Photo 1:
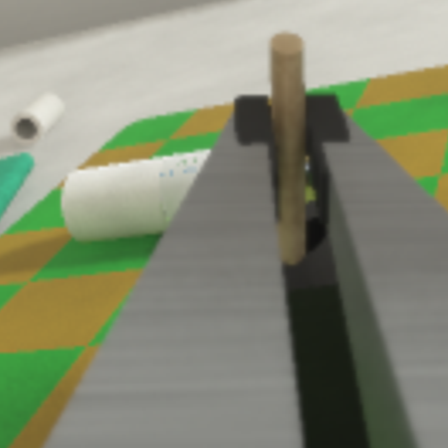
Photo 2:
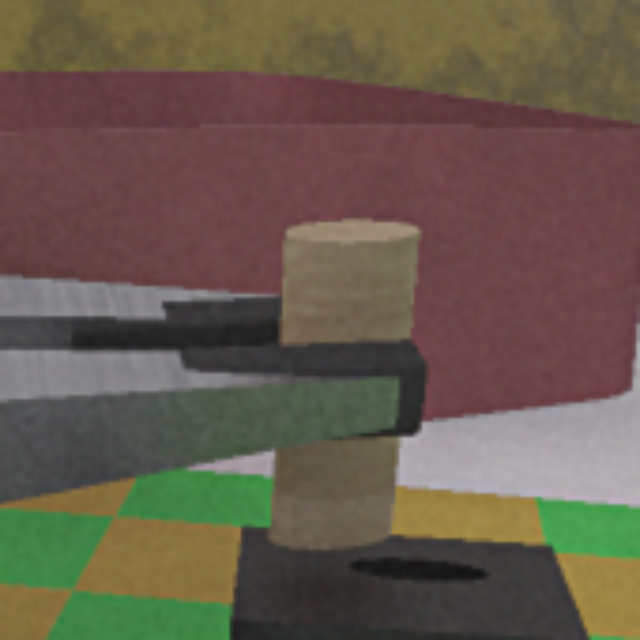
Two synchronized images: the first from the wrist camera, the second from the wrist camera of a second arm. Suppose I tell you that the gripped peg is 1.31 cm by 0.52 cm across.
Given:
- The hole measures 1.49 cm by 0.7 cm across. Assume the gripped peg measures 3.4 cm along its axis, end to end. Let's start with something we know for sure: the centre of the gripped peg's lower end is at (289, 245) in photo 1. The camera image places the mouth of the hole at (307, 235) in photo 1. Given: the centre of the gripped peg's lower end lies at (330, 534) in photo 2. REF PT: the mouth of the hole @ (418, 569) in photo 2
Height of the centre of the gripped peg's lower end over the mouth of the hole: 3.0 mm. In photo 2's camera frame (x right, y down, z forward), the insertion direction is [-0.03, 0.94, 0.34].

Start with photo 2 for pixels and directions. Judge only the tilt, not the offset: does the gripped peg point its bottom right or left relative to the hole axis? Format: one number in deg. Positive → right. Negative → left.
-1

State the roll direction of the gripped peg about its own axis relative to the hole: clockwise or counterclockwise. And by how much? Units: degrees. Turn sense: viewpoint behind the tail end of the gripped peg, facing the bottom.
counterclockwise, 13 degrees

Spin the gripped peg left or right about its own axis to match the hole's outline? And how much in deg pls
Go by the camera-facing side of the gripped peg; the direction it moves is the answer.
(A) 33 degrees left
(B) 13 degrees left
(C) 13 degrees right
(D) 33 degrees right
B

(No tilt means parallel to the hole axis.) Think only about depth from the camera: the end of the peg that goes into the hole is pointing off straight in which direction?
Away from the camera

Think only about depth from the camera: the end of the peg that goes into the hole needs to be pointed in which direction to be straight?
Toward the camera

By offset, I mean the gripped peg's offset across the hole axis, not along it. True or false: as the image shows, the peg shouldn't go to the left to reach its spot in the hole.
True

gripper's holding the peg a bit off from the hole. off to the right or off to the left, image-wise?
to the left
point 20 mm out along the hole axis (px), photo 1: (278, 128)
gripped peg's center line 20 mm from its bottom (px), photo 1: (288, 129)
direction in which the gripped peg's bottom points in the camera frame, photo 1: [0.03, 0.97, 0.26]
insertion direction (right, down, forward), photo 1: [0.26, 0.95, 0.20]
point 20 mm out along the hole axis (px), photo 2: (434, 383)
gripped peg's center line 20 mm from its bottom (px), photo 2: (343, 363)
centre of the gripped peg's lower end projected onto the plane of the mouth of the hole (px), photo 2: (328, 562)
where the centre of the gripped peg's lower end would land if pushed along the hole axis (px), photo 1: (294, 262)
